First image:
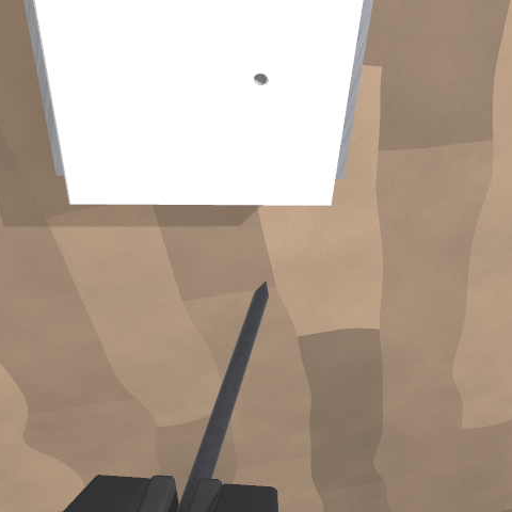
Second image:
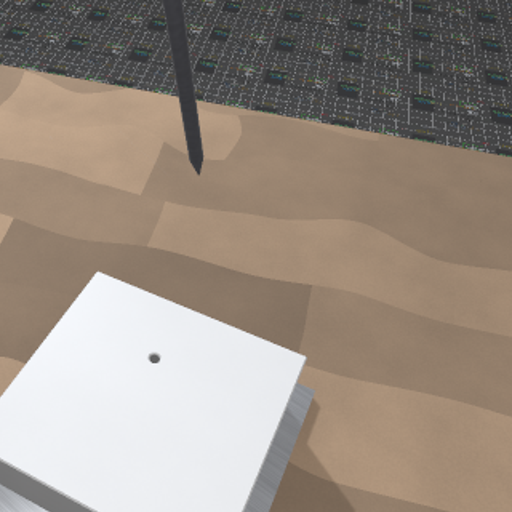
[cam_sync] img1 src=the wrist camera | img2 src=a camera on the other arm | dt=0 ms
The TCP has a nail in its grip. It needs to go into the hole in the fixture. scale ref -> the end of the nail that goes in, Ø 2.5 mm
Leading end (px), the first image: [265, 282]
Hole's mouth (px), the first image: [260, 80]
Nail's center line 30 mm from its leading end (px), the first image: [219, 421]
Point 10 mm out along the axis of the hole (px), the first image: [262, 101]
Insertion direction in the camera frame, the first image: [-0.17, -0.63, 0.76]
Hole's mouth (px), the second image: [154, 358]
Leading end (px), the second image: [198, 174]
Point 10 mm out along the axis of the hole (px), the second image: [157, 337]
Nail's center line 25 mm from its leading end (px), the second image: [177, 32]
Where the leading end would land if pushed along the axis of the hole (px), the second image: [164, 369]
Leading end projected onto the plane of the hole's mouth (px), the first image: [249, 95]

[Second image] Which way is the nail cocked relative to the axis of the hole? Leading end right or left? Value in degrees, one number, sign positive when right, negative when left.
+14.4

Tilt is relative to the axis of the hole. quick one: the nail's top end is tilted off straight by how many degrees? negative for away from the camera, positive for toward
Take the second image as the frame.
+11.2°

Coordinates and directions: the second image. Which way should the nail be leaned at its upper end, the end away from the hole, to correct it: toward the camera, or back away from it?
Back away from it

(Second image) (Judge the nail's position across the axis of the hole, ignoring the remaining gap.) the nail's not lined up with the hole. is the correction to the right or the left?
to the left

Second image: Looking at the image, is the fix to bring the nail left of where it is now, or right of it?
The fix is to bring it left.

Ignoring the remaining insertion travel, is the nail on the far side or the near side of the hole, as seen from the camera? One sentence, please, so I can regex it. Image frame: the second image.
It is on the near side.

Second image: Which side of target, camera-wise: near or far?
Near.

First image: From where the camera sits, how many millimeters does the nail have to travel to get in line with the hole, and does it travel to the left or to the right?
3.0 mm, to the right

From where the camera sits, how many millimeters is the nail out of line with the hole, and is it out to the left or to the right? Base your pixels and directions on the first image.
3.0 mm, to the left

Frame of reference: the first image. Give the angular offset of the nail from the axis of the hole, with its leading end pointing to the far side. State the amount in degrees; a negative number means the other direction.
+12.5

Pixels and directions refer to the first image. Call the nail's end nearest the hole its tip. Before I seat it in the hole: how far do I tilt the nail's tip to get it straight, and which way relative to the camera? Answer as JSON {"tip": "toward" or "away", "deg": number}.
{"tip": "toward", "deg": 12.5}
